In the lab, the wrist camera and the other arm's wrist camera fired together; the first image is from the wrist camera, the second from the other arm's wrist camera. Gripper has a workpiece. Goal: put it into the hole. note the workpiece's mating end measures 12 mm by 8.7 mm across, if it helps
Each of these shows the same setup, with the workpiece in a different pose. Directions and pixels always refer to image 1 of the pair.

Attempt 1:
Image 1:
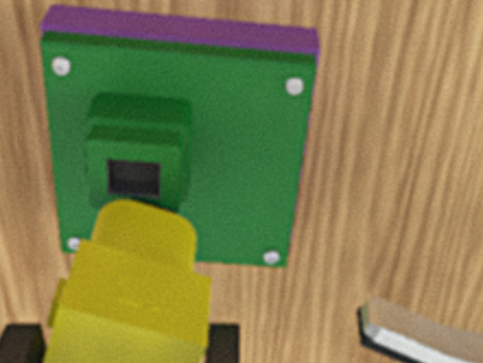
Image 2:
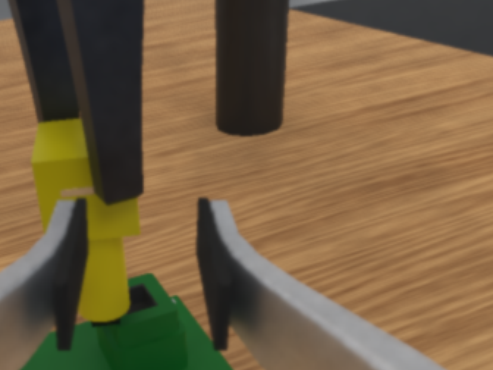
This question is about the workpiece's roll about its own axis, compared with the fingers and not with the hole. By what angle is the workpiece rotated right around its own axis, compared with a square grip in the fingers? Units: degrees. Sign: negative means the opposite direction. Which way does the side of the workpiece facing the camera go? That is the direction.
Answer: 20.5

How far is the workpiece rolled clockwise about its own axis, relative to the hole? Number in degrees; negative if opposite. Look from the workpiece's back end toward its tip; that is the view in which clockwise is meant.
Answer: 15.2

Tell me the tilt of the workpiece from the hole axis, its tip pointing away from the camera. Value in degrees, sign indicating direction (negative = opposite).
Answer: 1.1

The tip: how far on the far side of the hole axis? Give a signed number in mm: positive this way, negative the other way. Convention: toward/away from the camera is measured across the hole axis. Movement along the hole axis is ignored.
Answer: 10

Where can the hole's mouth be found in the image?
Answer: [133, 178]

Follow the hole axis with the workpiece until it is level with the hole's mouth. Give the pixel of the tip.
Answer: [150, 216]

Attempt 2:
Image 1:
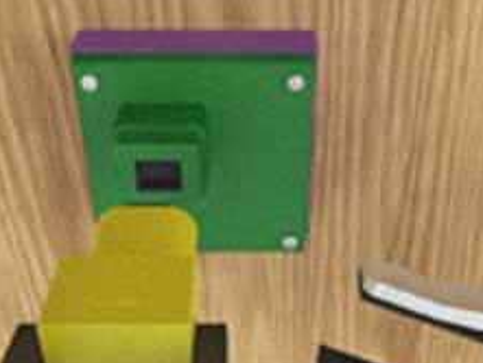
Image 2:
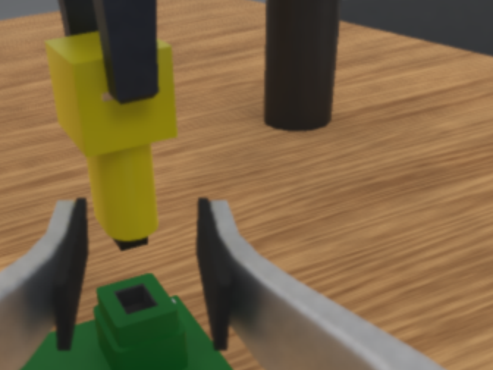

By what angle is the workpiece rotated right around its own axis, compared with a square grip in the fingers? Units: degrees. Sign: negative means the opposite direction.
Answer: 0.0

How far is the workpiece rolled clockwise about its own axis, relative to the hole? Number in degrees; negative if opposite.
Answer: 0.0

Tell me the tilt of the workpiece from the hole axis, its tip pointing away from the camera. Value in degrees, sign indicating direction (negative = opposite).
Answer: 0.0

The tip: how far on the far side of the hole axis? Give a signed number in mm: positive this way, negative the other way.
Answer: 0

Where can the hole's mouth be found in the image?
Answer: [158, 176]

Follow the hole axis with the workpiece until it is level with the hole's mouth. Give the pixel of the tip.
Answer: [158, 176]

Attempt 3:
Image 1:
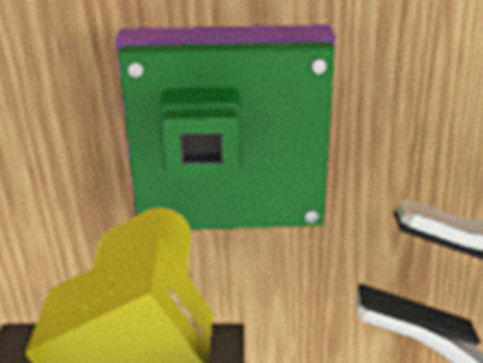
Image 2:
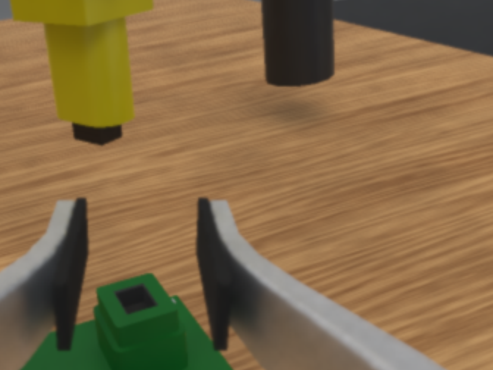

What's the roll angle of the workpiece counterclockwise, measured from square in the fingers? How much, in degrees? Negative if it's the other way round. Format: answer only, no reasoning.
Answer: 27.8

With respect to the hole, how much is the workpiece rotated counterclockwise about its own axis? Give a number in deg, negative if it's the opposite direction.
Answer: 27.7

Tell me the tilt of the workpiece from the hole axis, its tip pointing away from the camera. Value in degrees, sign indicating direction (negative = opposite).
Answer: 0.9

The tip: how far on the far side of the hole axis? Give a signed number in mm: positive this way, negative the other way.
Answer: 3

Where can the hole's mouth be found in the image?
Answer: [201, 148]

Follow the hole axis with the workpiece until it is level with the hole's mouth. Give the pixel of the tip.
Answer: [155, 153]
